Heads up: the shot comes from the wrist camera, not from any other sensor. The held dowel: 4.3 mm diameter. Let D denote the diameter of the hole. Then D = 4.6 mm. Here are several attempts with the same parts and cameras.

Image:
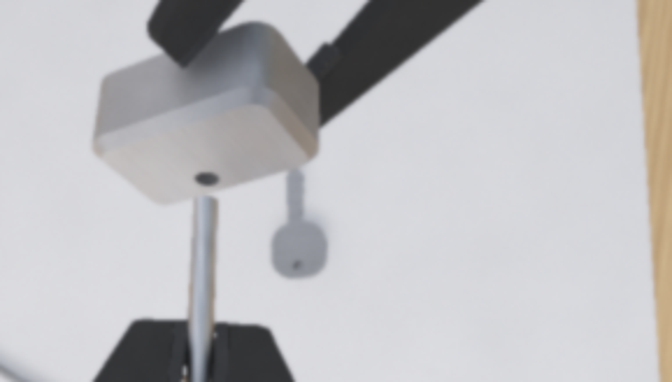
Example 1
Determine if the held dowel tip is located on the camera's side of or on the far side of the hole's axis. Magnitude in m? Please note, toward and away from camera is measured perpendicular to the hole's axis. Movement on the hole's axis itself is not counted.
Camera's side, 0.0088 m
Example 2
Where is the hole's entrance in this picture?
(207, 179)
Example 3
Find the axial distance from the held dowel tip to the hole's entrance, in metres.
0.0104 m

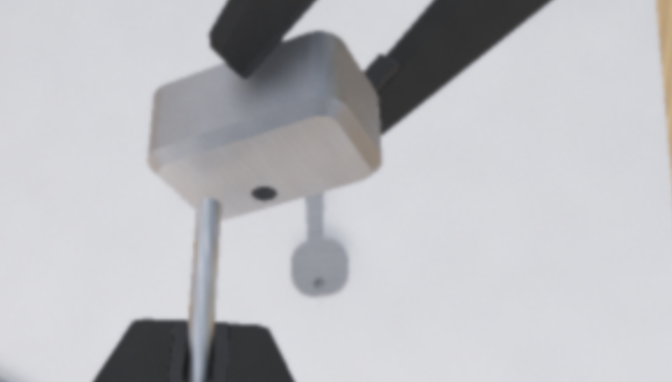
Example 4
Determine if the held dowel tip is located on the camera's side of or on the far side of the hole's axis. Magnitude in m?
Camera's side, 0.0039 m
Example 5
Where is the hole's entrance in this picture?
(264, 193)
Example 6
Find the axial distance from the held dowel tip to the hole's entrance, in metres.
0.0053 m

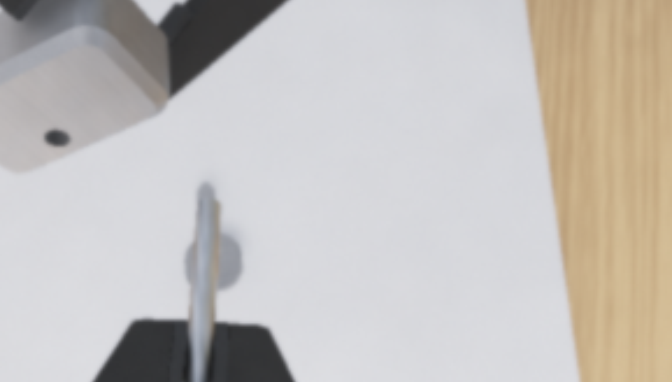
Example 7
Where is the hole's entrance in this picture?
(57, 138)
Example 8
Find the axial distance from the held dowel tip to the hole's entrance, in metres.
0.0169 m

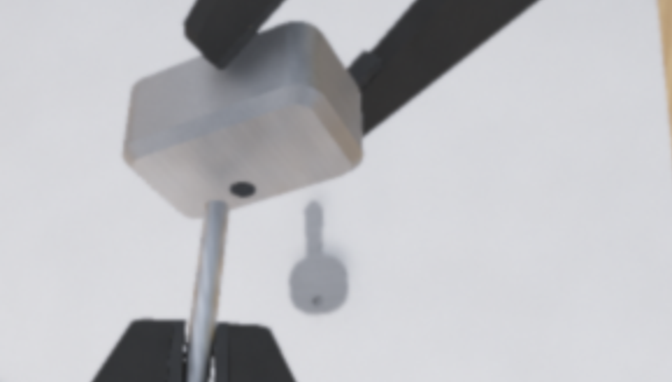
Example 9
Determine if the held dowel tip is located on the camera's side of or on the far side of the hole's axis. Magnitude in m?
Camera's side, 0.0001 m
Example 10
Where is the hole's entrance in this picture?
(242, 189)
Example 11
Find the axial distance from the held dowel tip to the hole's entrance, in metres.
0.0040 m
